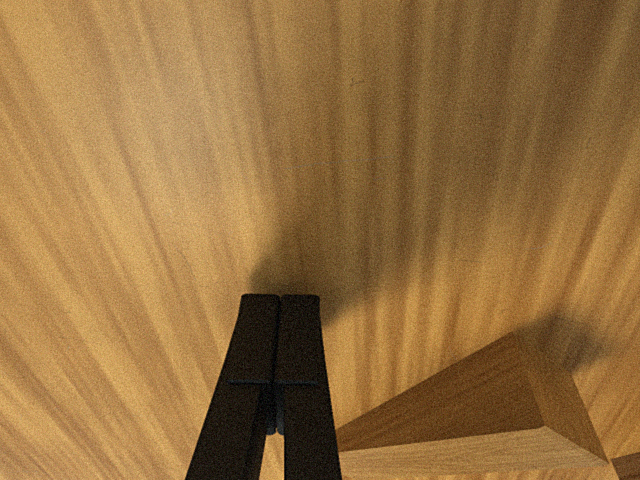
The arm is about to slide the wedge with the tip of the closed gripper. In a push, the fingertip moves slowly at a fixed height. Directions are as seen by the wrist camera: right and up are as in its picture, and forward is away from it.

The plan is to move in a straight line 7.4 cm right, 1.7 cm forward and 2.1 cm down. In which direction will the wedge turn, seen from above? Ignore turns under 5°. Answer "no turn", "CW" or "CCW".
CW

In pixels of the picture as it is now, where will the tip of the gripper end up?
[519, 379]

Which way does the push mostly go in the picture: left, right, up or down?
right

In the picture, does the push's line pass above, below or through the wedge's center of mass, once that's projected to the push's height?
Above it

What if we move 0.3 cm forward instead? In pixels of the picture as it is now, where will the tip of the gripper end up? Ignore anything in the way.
[282, 321]

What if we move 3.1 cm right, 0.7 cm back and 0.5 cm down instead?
[396, 347]

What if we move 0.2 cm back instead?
[281, 324]
